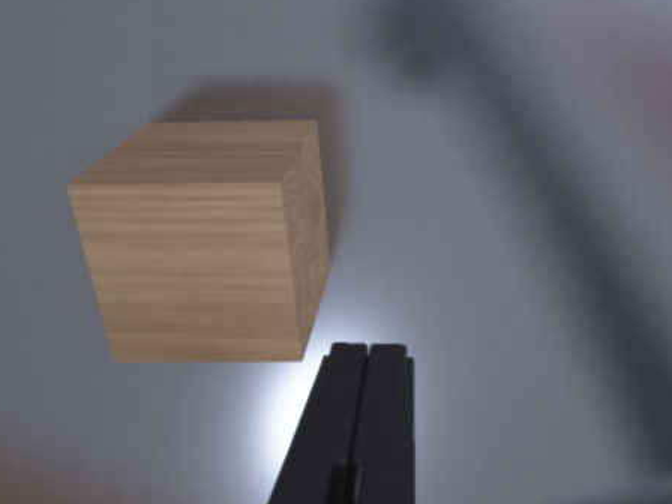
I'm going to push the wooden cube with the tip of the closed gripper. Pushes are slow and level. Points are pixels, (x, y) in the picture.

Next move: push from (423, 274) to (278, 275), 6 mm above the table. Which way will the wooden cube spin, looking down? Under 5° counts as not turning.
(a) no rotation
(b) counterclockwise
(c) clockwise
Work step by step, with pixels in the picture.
In the picture, it goes mostly left.
The center of mass is at (220, 234). Projected to the push's height, it's at (238, 207).
The push's line passes below the center of mass.
Pushing left, below the center of mass, turns it clockwise.
Answer: c
